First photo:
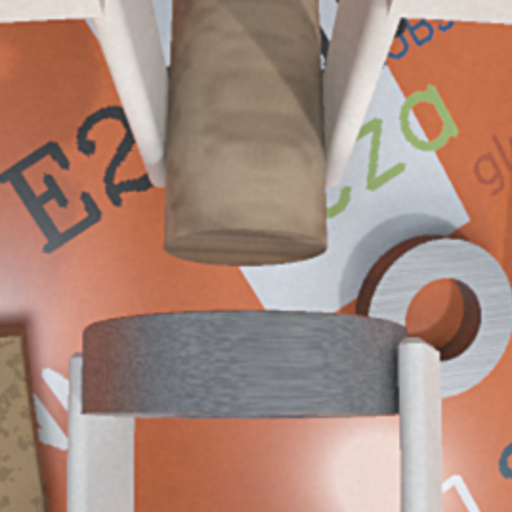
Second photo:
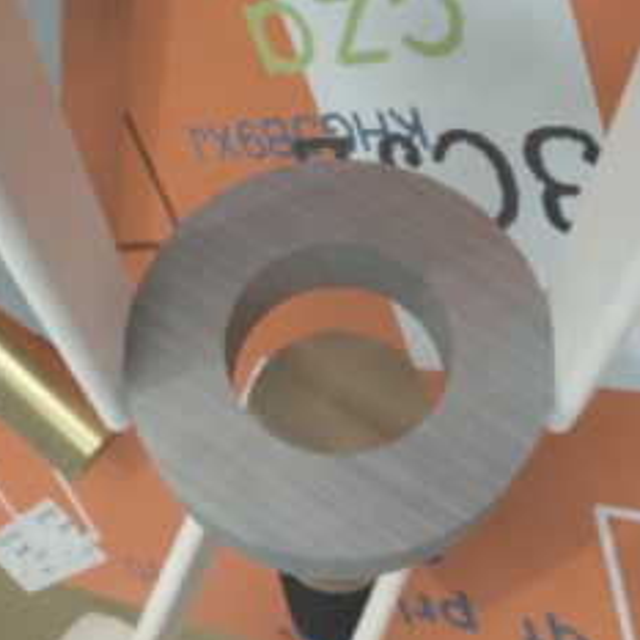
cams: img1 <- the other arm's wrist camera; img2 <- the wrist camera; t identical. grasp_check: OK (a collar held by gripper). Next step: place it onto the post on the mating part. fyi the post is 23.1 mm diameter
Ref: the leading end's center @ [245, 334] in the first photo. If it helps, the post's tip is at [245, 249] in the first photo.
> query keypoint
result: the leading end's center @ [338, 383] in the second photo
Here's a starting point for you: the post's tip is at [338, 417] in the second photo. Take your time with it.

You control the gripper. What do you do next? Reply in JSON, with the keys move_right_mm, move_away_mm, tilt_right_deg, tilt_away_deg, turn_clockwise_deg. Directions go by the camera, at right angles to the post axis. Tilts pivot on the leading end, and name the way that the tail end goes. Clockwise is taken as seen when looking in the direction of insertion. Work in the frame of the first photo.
{"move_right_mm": 0.0, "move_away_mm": 0.0, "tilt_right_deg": 0, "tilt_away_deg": 0, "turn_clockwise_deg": 0}
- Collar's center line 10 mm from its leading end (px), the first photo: [245, 406]
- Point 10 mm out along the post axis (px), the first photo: [245, 320]
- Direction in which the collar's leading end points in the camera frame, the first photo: [0.00, -0.98, 0.20]
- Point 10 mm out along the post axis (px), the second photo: [338, 389]
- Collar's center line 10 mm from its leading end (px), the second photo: [339, 349]
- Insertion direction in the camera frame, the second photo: [0.01, 0.24, 0.97]
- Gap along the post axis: 11.9 mm
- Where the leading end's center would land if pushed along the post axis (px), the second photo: [338, 416]
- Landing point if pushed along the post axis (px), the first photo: [245, 249]
